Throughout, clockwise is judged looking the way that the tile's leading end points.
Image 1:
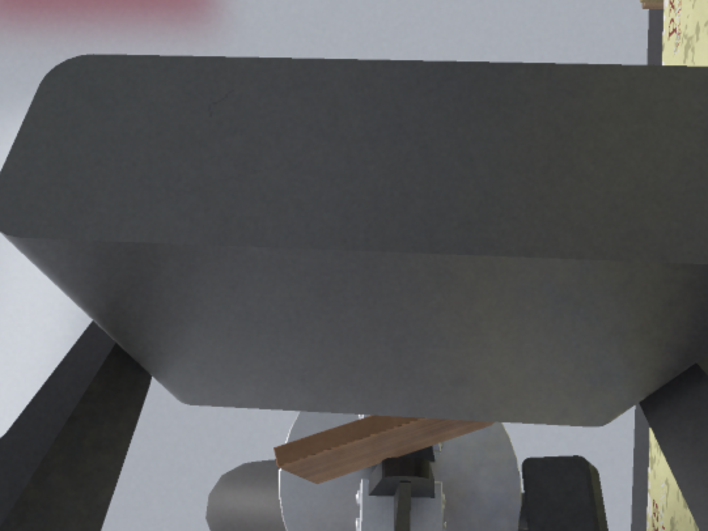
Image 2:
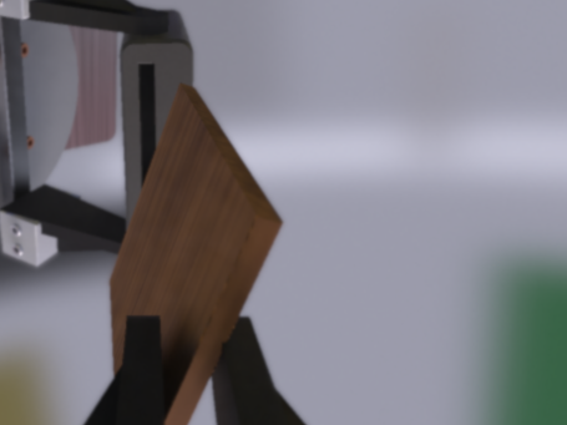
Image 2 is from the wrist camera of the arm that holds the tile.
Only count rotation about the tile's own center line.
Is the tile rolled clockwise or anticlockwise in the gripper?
Clockwise
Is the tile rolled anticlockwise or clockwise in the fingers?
Clockwise
